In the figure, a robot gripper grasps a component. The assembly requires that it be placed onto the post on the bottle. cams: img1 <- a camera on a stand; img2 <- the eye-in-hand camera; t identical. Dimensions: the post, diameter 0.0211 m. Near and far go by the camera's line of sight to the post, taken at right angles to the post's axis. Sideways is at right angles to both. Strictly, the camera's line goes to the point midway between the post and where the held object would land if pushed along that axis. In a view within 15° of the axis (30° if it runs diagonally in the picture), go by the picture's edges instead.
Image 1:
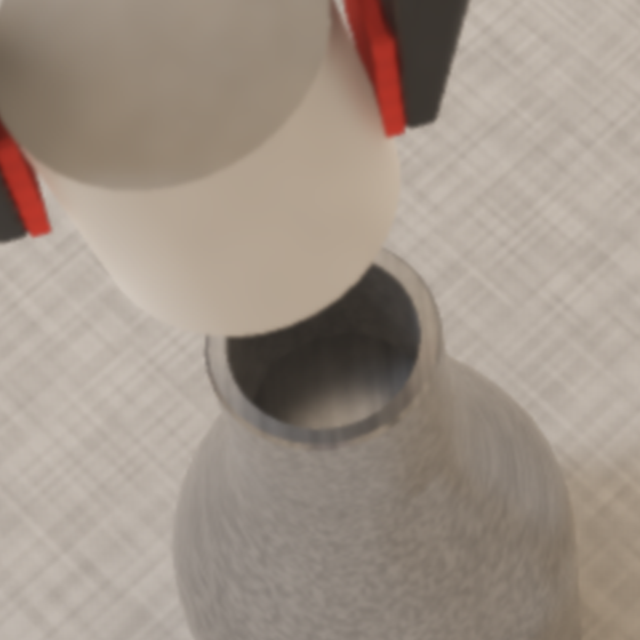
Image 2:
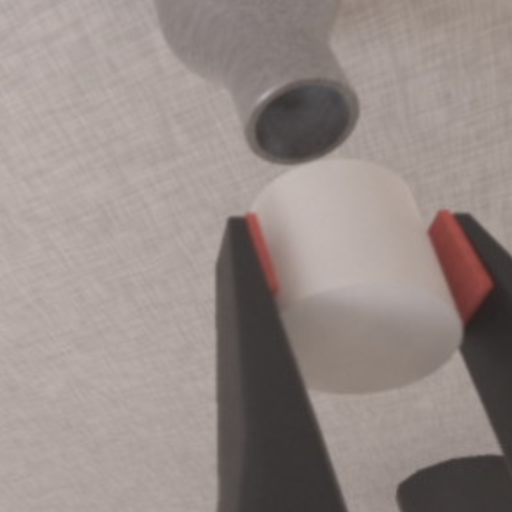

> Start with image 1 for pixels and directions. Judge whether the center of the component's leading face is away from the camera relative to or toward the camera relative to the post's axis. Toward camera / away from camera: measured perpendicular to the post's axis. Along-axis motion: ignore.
Away
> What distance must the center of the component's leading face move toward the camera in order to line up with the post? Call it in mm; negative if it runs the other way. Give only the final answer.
0.9
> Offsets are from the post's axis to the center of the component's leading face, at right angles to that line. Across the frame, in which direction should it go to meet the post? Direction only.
right
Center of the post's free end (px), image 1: [323, 339]
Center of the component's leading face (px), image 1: [247, 194]
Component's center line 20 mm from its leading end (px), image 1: [176, 67]
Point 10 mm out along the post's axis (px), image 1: [310, 287]
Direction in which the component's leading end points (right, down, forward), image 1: [0.14, 0.41, 0.90]
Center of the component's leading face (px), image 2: [328, 217]
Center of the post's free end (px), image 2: [301, 123]
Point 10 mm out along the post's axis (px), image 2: [316, 158]
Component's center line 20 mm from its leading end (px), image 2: [352, 316]
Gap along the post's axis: 26.1 mm
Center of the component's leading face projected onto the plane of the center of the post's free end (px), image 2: [287, 119]
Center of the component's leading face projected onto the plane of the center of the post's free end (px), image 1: [287, 338]
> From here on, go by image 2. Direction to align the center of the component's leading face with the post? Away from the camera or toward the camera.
Away
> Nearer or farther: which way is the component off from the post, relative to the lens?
Nearer
